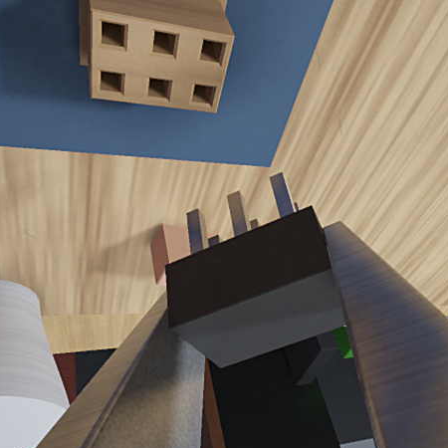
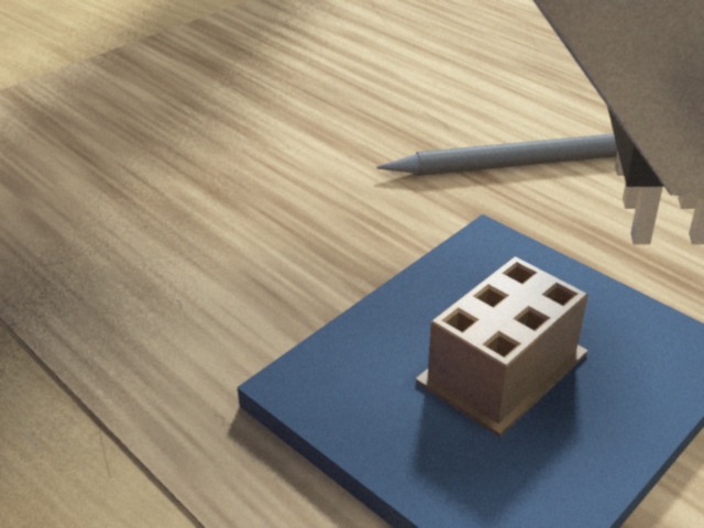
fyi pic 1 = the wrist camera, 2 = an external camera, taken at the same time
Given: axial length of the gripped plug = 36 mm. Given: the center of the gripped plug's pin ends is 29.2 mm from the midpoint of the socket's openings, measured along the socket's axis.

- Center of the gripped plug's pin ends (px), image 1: (244, 211)
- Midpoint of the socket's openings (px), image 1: (161, 68)
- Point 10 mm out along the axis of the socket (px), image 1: (166, 90)
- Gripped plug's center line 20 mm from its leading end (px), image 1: (257, 268)
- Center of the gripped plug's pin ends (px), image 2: (659, 203)
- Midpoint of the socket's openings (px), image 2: (511, 306)
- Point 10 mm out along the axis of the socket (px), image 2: (515, 274)
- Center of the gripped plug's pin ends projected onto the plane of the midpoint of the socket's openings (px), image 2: (634, 302)
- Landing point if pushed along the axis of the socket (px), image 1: (223, 143)

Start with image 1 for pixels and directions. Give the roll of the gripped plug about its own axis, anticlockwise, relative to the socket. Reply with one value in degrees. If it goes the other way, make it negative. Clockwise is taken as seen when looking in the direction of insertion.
+39

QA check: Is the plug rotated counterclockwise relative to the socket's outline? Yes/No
Yes

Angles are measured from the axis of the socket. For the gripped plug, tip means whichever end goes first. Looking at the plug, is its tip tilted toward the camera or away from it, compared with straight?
away

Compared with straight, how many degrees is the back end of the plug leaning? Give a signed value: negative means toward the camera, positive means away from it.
-2°

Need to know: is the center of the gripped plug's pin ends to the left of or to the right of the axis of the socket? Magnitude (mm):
10.9 mm right

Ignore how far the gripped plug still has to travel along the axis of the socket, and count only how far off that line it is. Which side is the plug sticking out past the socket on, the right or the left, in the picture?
right

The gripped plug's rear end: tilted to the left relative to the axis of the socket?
Yes

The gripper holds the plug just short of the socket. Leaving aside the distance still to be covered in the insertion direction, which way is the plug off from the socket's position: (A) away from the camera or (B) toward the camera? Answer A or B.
A

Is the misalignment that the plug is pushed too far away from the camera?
Yes
